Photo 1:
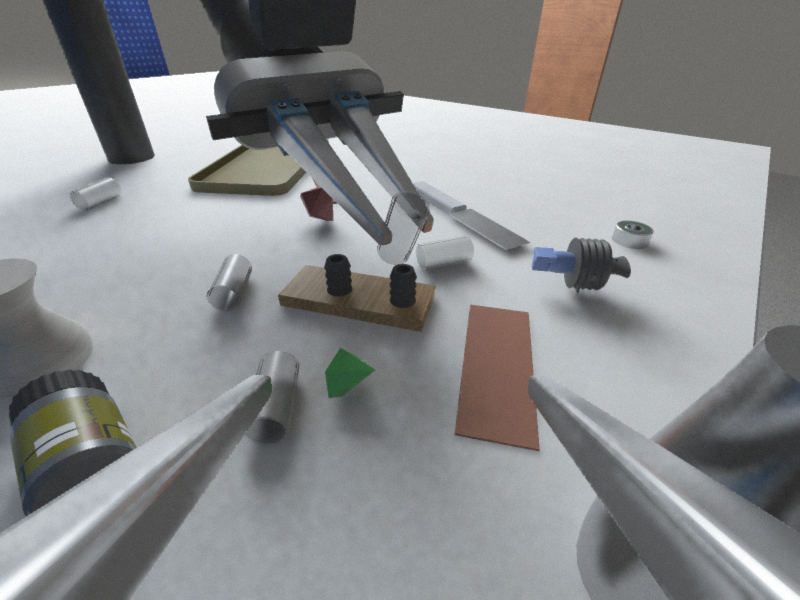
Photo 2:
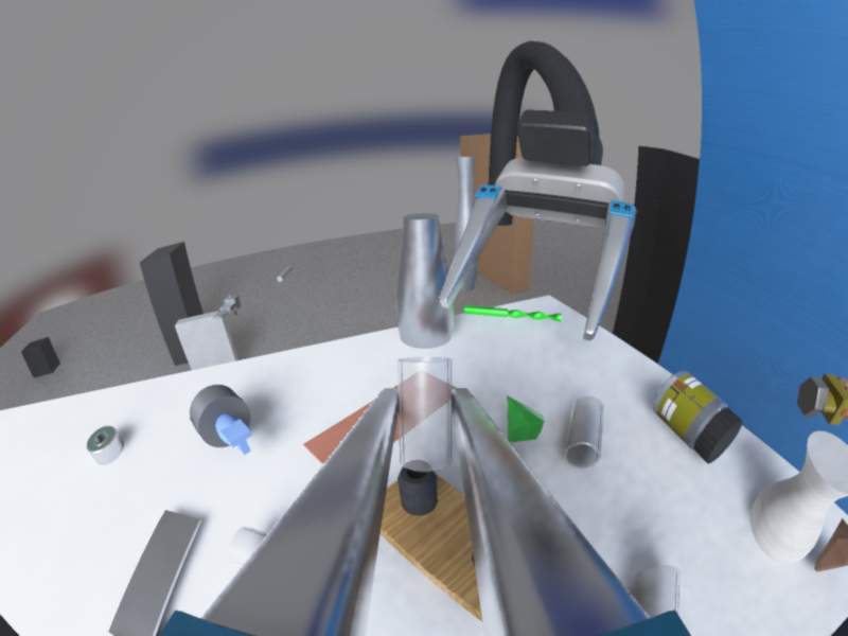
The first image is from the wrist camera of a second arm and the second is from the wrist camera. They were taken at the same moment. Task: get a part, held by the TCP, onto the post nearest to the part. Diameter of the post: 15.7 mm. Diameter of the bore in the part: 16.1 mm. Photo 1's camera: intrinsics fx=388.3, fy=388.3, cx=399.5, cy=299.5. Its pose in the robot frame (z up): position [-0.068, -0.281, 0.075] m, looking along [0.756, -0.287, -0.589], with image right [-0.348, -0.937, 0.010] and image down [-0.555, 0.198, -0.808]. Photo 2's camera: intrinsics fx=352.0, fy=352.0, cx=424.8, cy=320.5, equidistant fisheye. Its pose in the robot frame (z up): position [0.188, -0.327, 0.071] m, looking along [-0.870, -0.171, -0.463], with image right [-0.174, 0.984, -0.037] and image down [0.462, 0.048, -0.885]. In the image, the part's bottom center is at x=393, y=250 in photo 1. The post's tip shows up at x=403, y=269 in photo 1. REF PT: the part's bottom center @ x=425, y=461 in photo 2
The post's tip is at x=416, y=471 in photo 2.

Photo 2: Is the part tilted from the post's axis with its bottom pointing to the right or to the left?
left
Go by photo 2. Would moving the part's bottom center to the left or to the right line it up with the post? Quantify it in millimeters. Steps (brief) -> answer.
Bottom at x=425, y=461, post at x=416, y=471
Gap along the axis ≈ 10.9 mm
Pushed straight on, it lands at x=427, y=479
Its miss has a component of 9.9 px to the right
Scale that way ≈ 2.63 px/mm
Offset = 9.9 / 2.63 = 3.8 mm
=> left, 3.8 mm
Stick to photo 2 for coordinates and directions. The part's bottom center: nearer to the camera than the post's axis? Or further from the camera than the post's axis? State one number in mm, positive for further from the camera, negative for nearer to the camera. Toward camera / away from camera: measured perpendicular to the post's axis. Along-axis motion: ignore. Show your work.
Photo 2: bottom at x=425, y=461, post at x=416, y=471
Photo 1: bottom at x=393, y=250, post at x=403, y=269
Let g be the gap along the axis, d the offset away from photo 2's camera, and s the offset to the right in photo 2
s ≈ 3.8 mm
In photo 2 it looks 3.3 mm out along the axis: 0.62 g + 0.79 d - 0.02 s = 3.3
In photo 1 it looks 9.9 mm out along the axis: 0.85 g - 0.43 d - 0.3 s = 9.9
Solving: g = 10.8 mm, d = -4.2 mm
=> -4.2
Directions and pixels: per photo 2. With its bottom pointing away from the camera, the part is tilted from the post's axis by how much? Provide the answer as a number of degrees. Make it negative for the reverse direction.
-28
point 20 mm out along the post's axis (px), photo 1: x=403, y=237
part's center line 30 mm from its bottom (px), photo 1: x=407, y=215
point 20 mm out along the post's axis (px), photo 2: x=413, y=436
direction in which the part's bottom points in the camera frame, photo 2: [0.01, 1.00, -0.01]
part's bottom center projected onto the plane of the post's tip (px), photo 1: x=393, y=267
